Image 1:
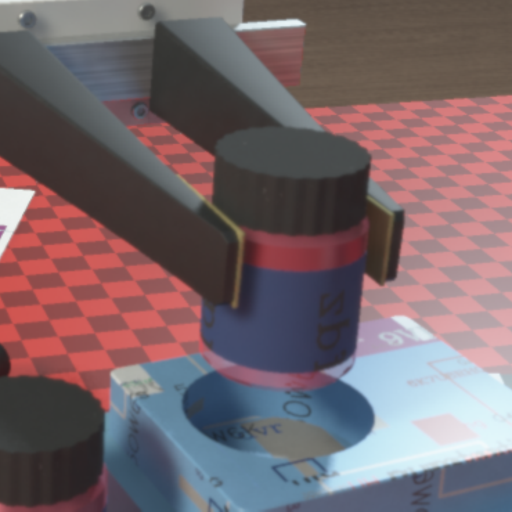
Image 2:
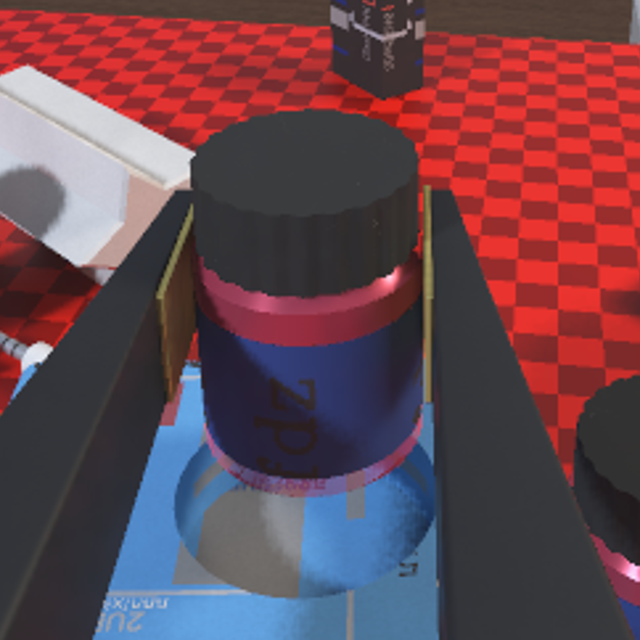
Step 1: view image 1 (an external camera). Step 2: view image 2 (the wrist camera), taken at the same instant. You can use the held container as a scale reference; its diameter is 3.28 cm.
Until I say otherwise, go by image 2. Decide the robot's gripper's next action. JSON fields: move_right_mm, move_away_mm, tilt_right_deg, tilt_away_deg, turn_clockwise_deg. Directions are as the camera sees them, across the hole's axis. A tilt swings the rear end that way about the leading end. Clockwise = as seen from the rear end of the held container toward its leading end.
{"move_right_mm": -1.5, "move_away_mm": -0.1, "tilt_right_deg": 0, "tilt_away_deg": 0, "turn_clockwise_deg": 0}

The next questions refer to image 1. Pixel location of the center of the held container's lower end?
(276, 358)

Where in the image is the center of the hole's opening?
(277, 408)

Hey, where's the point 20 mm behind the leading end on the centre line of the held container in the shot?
(283, 272)

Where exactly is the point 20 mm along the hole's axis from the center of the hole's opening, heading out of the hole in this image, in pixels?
(284, 324)

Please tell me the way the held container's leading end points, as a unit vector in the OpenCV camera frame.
[-0.02, 0.94, 0.35]

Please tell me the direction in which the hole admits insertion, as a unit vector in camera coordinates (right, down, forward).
[-0.02, 0.93, 0.36]

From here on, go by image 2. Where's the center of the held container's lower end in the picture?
(315, 426)

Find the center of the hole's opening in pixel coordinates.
(307, 489)

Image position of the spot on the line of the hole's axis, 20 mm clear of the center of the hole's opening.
(304, 387)

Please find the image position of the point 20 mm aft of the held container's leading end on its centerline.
(311, 318)

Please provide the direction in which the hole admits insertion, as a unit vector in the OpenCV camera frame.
[-0.01, 0.92, 0.40]

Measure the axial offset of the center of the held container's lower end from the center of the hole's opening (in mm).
12 mm

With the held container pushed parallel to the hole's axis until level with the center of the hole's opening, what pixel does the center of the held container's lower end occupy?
(316, 488)

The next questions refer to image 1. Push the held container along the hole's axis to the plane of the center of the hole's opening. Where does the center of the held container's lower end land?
(272, 409)

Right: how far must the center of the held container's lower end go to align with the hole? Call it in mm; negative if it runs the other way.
1

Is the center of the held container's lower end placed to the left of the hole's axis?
yes

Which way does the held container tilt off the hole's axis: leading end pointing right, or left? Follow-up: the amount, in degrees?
0°
